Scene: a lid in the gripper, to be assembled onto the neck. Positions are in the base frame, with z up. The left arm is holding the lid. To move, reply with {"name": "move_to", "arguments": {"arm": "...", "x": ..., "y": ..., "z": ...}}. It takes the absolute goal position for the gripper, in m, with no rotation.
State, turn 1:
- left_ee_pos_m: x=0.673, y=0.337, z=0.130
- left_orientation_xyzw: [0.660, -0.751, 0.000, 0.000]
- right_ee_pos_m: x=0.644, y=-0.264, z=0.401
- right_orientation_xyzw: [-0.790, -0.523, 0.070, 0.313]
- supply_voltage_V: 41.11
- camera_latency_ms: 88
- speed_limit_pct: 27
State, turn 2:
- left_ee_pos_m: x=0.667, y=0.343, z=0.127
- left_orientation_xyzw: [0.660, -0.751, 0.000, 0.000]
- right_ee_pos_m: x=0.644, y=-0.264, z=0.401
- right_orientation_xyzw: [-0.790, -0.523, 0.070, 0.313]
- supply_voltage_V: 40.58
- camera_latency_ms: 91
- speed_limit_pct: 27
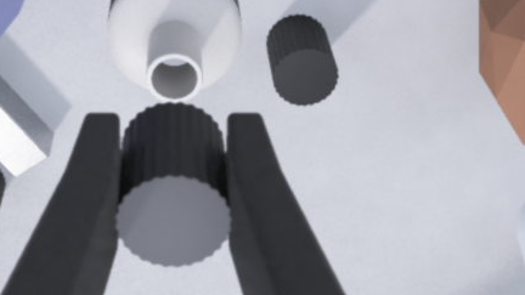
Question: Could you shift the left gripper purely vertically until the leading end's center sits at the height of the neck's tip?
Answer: {"name": "move_to", "arguments": {"arm": "left", "x": 0.667, "y": 0.343, "z": 0.101}}
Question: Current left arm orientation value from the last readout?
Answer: [0.660, -0.751, 0.000, 0.000]
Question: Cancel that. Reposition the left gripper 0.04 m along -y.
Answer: {"name": "move_to", "arguments": {"arm": "left", "x": 0.667, "y": 0.303, "z": 0.127}}
